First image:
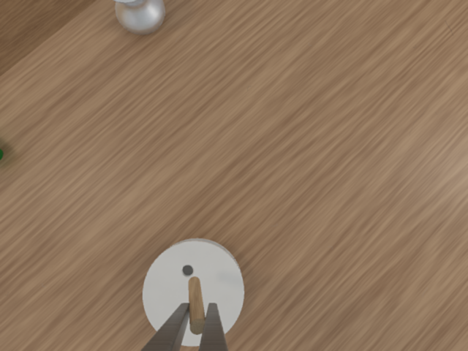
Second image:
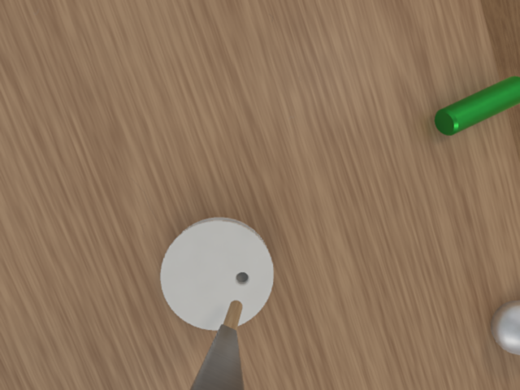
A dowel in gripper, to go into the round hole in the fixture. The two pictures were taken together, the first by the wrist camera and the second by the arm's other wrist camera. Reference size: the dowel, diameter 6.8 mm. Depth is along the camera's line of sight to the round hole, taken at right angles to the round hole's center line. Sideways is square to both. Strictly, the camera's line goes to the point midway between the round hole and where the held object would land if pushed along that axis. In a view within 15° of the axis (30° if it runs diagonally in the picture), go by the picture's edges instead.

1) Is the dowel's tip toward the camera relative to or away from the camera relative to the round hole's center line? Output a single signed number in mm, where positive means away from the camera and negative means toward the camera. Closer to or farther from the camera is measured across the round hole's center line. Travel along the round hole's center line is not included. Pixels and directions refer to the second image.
6
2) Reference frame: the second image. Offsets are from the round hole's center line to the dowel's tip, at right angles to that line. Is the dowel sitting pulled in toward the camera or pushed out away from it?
Pushed out away from the camera, 6 mm.
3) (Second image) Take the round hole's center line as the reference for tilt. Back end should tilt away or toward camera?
toward
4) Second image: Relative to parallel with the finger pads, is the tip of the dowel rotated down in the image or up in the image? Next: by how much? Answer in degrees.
11° up
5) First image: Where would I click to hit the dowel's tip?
(194, 282)
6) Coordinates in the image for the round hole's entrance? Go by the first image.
(187, 271)
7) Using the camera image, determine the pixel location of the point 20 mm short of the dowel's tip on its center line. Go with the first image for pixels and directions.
(195, 299)
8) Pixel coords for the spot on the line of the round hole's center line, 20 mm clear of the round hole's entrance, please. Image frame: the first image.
(182, 280)
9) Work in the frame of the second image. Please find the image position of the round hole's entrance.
(242, 278)
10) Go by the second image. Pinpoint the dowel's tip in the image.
(236, 306)
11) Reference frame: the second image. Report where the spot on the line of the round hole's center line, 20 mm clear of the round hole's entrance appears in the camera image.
(242, 292)
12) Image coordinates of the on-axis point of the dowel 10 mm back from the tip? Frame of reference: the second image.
(232, 317)
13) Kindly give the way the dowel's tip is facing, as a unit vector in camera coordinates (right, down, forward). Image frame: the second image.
[0.09, -0.17, 0.98]
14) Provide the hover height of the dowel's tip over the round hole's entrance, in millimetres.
22
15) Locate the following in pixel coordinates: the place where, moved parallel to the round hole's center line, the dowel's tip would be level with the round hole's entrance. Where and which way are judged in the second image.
(236, 289)
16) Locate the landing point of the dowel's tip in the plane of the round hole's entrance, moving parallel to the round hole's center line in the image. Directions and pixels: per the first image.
(198, 271)
